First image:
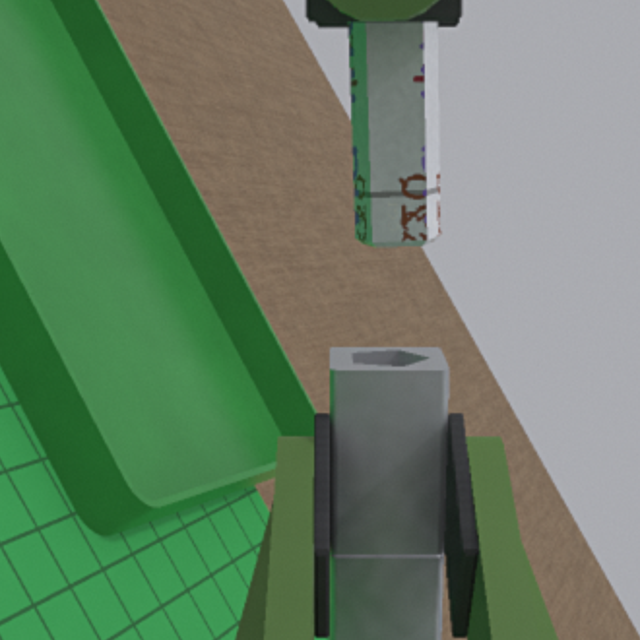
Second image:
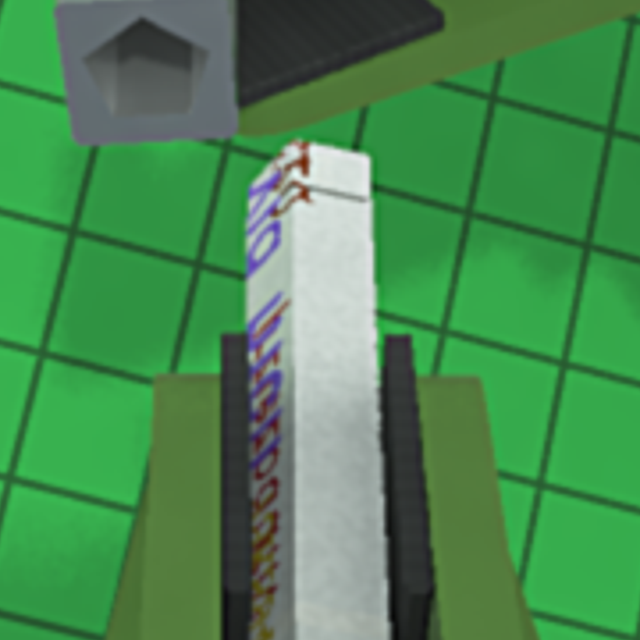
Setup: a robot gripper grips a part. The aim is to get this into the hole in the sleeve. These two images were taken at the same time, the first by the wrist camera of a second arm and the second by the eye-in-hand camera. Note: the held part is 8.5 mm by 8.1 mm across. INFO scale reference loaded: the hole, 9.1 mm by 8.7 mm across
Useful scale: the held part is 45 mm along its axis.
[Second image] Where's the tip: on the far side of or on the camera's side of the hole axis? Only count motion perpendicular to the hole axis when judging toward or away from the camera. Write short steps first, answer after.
The second image: tip at [314, 182], hole at [147, 72]
The first image: tip at [398, 243], hole at [387, 358]
Let g be the gap along the axis, d the offset away from the second image's camera, and s the offset to the right in the second image
s ≈ 11.6 mm
In the second image it looks 6.8 mm out along the axis: 0.59 g + 0.8 d - 0.05 s = 6.8
In the first image it looks 11.2 mm out along the axis: 0.98 g - 0.21 s = 11.2
Solving: g = 13.9 mm, d = -1.0 mm
=> camera's side
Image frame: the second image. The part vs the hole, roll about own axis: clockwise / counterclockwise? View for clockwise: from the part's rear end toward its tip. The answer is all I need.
counterclockwise
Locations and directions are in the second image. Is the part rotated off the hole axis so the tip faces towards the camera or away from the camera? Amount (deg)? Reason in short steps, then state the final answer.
If it were straight, the part would be seen about 39° from end-on
It's seen about 41° from end-on
Its rear end leans 41 - 39 = 2° away from the camera, so its tip points towards the camera
=> 2° towards
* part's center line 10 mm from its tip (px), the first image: [396, 138]
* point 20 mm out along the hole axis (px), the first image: [390, 172]
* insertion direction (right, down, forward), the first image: [0.00, 0.96, 0.29]
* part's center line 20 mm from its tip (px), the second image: [318, 399]
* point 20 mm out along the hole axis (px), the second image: [140, 254]
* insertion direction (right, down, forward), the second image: [0.00, -0.71, 0.71]
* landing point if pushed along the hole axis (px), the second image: [309, 58]
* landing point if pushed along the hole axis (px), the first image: [396, 381]
